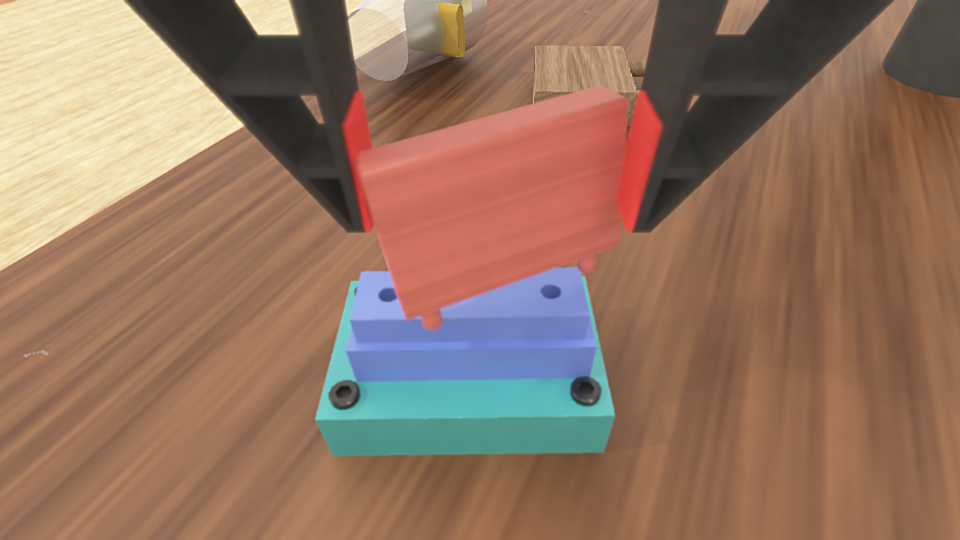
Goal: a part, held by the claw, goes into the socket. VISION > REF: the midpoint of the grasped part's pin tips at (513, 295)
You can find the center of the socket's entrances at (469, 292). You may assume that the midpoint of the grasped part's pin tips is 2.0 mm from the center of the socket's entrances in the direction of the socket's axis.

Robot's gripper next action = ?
Tilt the part's back end 5.8° to the right and 4.8° toward the viewer, pivoting on its leading end. Turn it 21.5° clockwise, as seen from its back end. Shift the part 9.1 mm to the left and 3.0 mm away from the viewer. Then push it straight in.
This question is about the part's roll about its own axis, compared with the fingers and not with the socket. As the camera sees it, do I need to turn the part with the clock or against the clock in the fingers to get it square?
with
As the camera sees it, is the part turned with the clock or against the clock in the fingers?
against
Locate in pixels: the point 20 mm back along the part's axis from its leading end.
(503, 214)
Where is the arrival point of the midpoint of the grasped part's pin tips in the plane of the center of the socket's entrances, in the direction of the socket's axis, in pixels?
(512, 302)
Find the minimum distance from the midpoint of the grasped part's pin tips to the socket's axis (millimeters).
9.5 mm
